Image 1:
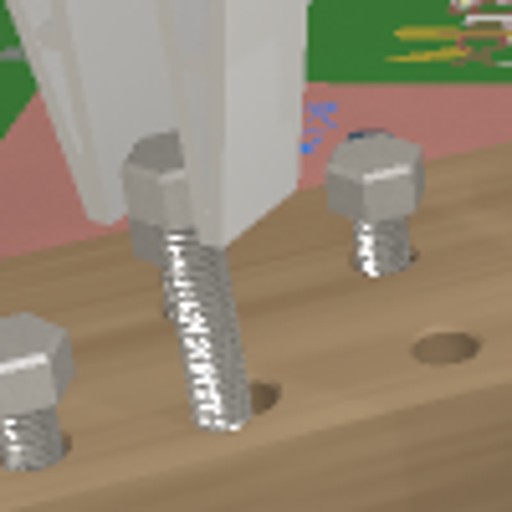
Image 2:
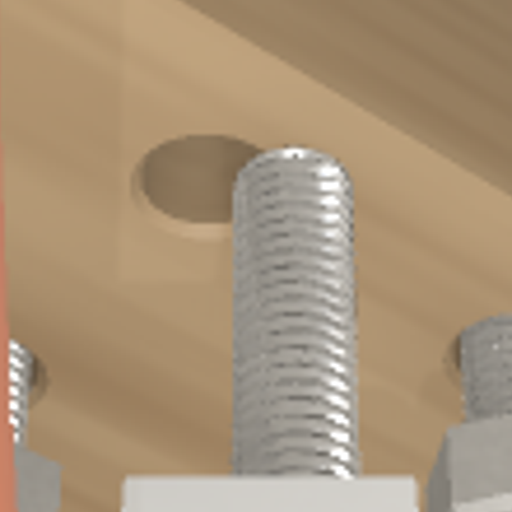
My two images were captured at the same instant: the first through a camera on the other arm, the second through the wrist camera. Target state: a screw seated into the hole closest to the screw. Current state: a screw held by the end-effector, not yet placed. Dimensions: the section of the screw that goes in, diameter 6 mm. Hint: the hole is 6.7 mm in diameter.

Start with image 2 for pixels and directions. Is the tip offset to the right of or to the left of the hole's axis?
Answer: Right
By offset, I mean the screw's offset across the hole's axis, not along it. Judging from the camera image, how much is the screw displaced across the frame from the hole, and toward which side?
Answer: 4.2 mm toward the right
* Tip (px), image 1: (222, 417)
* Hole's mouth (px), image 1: (243, 395)
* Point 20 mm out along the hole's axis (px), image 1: (217, 217)
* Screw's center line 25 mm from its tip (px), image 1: (183, 187)
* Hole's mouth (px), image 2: (207, 187)
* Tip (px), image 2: (293, 183)
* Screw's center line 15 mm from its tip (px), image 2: (295, 432)
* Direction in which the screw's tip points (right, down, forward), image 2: [0.00, -0.71, 0.70]
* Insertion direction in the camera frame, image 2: [0.00, -0.70, 0.72]
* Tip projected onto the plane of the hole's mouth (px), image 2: (293, 180)
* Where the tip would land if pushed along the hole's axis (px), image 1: (223, 418)
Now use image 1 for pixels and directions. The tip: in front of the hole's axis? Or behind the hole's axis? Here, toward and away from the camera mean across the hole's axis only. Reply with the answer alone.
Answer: In front
